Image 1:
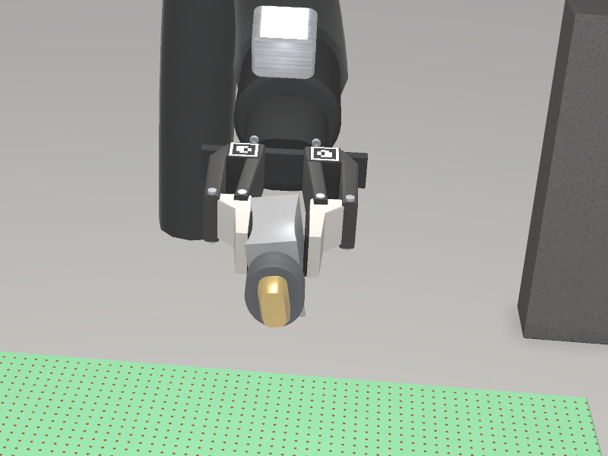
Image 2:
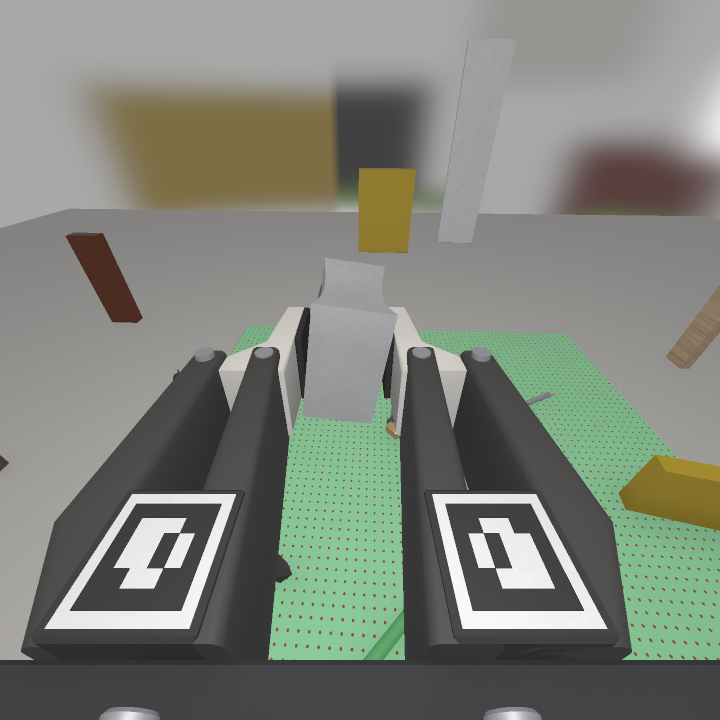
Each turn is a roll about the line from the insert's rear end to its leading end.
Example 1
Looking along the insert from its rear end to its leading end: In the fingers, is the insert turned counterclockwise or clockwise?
clockwise

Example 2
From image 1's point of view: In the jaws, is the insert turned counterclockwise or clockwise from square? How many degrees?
counterclockwise, 8 degrees

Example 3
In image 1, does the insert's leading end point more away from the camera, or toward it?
toward

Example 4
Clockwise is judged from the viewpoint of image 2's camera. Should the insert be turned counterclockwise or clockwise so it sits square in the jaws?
counterclockwise

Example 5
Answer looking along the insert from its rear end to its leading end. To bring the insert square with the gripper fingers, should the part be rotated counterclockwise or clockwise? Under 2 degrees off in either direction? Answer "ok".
counterclockwise
